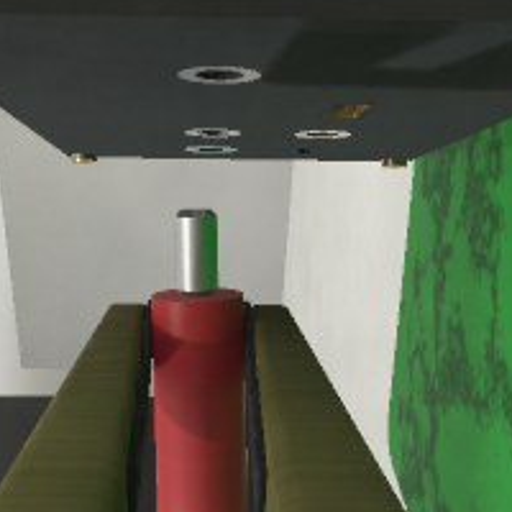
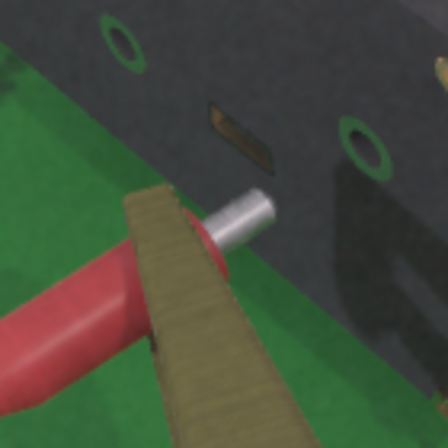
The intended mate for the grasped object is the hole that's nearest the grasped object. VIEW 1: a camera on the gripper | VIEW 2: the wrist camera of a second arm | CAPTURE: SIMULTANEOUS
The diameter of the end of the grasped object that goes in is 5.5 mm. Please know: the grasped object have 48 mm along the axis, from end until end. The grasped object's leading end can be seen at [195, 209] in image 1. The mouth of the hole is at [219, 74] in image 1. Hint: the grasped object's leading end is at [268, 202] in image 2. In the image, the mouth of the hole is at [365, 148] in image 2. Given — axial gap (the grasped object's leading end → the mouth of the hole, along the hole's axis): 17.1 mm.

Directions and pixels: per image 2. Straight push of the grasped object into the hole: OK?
Not yet. Tilt the grasped object's rear end 4 degrees toward the bottom of the picture and 5 degrees nearer to the camera, pivoting on its tip. Shift the grasped object 2.2 mm toward the bottom of the picture and 1.9 mm further from the camera. Then push it straight in.
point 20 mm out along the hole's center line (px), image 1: [217, 232]
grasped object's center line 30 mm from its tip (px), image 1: [200, 437]
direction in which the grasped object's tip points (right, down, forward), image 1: [-0.02, -0.99, -0.10]
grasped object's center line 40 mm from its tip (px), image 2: [17, 364]
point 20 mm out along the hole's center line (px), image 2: [258, 230]
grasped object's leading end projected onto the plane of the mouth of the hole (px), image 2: [360, 132]
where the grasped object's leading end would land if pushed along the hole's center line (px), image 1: [197, 75]
